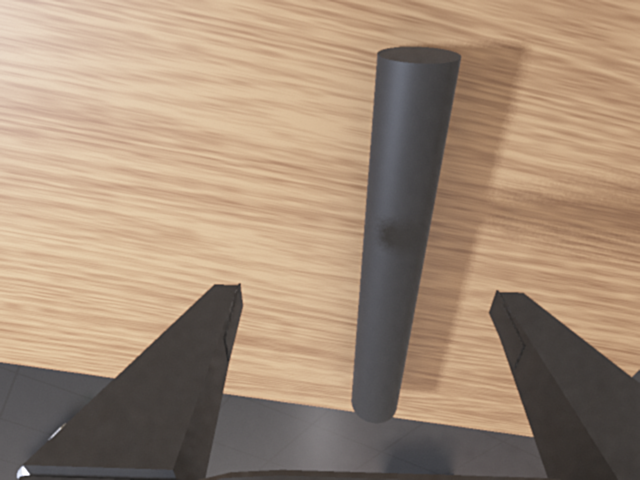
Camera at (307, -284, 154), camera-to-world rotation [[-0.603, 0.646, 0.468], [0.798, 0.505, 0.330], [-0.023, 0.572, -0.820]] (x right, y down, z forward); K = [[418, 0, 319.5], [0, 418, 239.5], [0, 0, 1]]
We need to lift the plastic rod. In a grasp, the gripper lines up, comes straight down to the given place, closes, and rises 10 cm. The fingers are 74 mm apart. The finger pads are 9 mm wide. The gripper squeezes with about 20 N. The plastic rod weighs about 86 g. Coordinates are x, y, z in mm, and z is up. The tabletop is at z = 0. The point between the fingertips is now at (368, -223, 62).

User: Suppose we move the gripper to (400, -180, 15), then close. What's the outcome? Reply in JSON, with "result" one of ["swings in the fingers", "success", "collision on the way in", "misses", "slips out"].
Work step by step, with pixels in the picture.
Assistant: Open fingertips: (304, 309) and (465, 314)
Their height above the table: 15 mm
Way in: clear.
The fingers overlap it by 11 mm from their tips.
Width at the pads: 24 mm
Once gripped, the pads press on it about 5° from head-on.
Weight: about 86 g
Center of mass: (390, 277), 19 mm horizontally from the middle of where it's gripped
The pads can hold that.
Answer: {"result": "success"}
